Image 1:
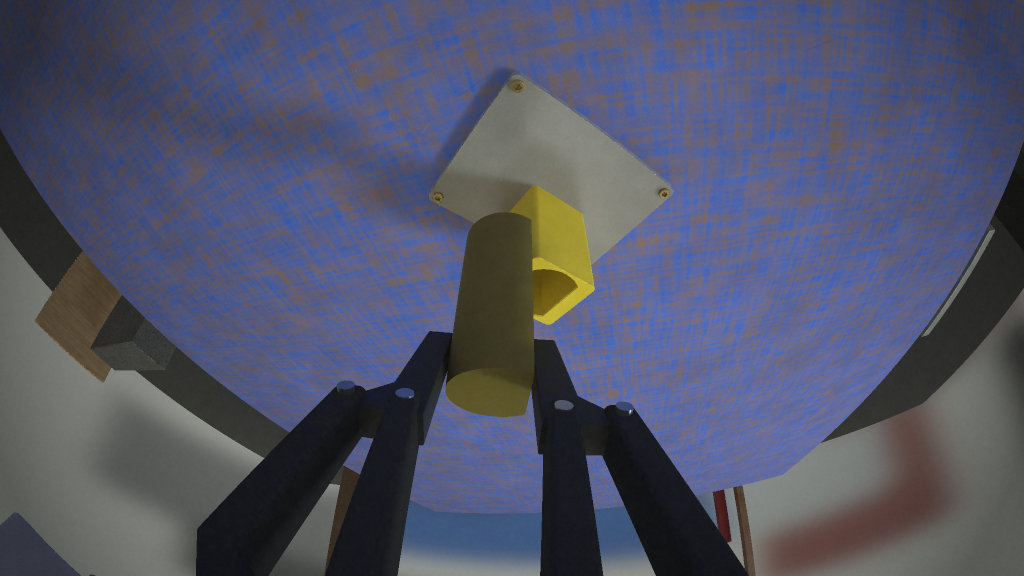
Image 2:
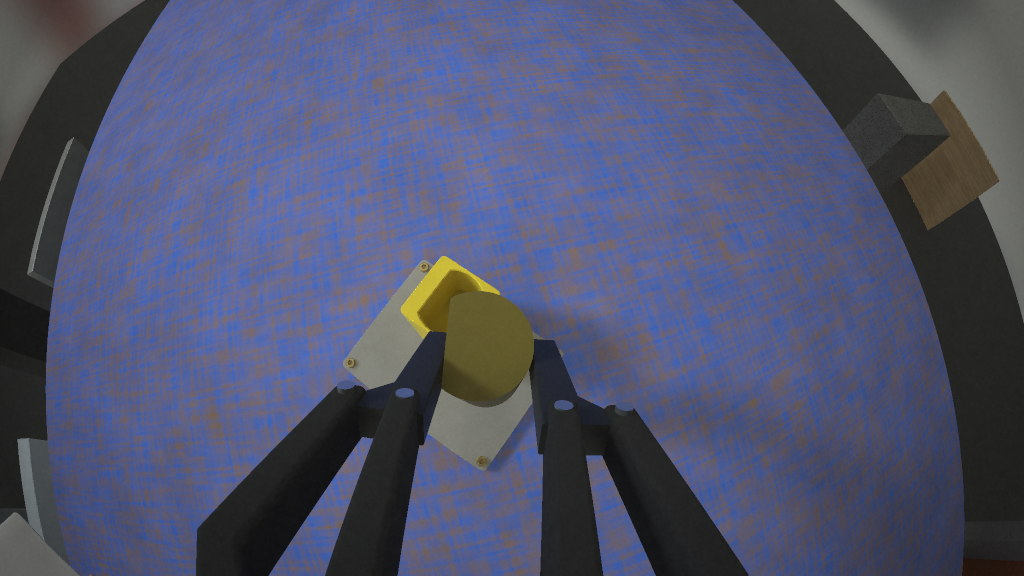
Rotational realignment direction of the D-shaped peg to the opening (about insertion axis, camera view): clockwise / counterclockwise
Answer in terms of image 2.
clockwise
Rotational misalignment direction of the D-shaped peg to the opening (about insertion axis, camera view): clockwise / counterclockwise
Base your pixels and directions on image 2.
counterclockwise
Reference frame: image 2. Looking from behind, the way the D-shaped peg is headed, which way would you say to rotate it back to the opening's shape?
Clockwise.
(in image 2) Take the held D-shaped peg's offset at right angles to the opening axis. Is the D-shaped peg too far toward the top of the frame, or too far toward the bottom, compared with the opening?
Too far toward the bottom
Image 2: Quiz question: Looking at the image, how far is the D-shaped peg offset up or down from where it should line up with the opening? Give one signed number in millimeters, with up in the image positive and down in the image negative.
-36.6 mm
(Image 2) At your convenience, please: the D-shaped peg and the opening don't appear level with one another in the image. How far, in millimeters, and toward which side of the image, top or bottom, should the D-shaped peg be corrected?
Toward the top, 36.6 mm
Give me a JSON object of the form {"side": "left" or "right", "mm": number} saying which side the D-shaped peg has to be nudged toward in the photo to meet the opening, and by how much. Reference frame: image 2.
{"side": "left", "mm": 19.0}
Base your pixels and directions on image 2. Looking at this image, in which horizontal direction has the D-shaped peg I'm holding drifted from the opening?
To the right.
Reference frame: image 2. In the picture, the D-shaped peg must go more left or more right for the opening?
More left
